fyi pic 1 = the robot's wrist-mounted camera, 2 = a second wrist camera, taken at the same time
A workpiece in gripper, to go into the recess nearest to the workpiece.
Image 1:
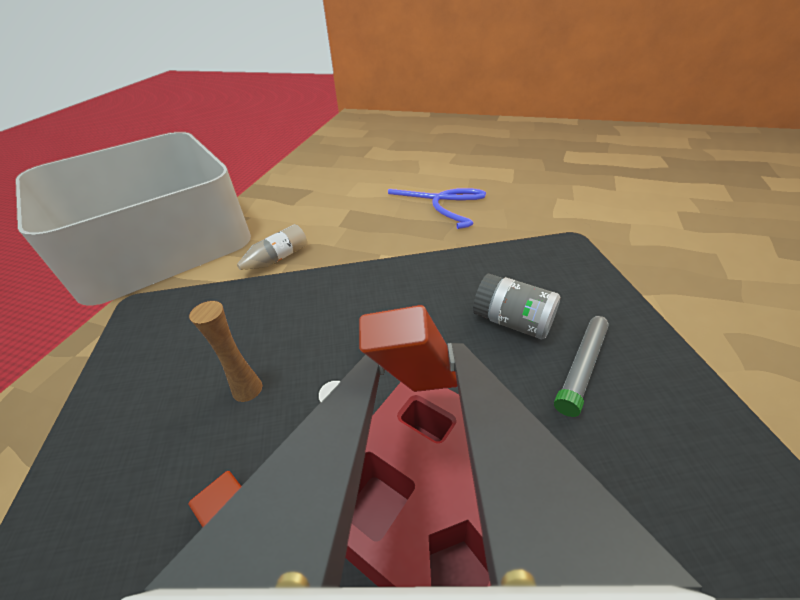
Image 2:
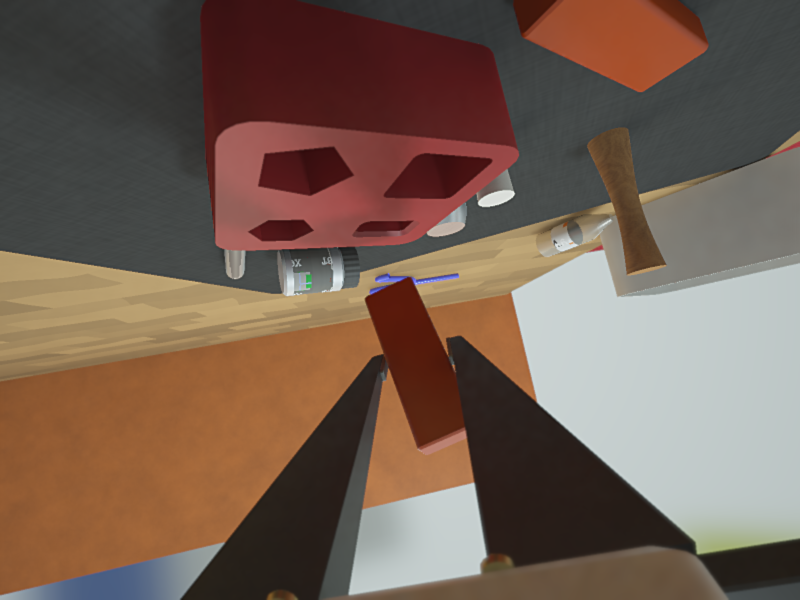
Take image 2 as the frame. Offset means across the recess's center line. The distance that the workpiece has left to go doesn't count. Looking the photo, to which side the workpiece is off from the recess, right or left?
Left

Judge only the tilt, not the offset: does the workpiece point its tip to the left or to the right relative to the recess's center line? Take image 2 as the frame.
Left

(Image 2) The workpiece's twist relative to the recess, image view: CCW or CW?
CCW

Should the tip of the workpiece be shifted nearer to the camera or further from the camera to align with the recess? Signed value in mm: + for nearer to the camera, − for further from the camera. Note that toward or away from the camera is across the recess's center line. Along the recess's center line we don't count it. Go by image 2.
6.7

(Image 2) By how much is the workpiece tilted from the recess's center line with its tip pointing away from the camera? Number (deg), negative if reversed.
25
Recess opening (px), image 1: (426, 418)
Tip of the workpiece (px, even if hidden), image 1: (434, 376)
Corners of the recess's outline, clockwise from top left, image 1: (414, 396), (454, 419), (439, 441), (398, 416)
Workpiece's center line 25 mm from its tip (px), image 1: (422, 363)
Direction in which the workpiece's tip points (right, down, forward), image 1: [0.28, 0.40, 0.87]
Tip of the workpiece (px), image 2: (390, 293)
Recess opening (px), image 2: (385, 229)
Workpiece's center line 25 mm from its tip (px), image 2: (408, 336)
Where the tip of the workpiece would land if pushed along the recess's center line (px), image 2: (379, 235)
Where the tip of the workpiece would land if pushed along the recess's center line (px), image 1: (433, 407)
